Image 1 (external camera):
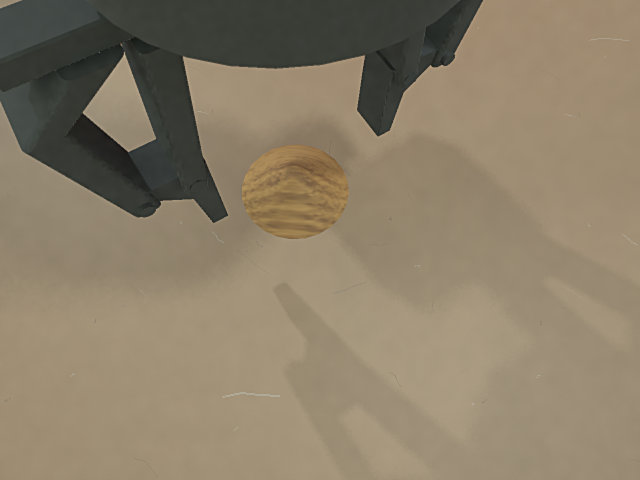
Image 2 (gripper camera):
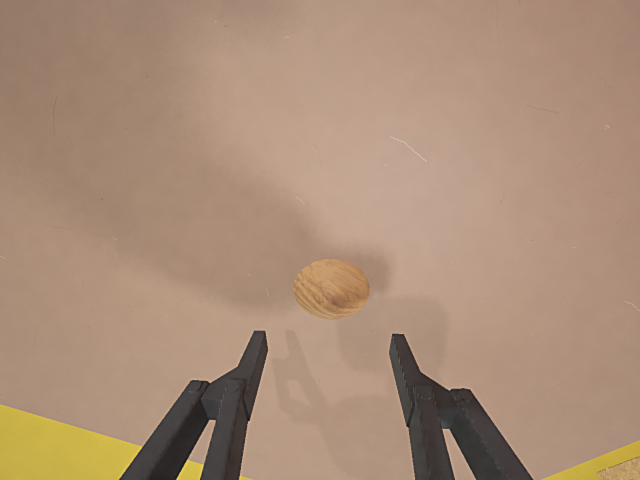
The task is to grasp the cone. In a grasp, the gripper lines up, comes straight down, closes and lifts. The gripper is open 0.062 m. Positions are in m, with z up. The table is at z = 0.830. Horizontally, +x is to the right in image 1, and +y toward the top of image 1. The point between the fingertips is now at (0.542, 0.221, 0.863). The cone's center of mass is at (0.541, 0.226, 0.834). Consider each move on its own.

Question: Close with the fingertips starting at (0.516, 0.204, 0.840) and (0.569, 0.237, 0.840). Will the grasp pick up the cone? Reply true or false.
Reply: false

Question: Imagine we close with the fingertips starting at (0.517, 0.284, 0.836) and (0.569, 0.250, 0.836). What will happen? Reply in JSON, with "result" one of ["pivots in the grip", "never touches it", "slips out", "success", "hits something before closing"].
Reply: {"result": "never touches it"}
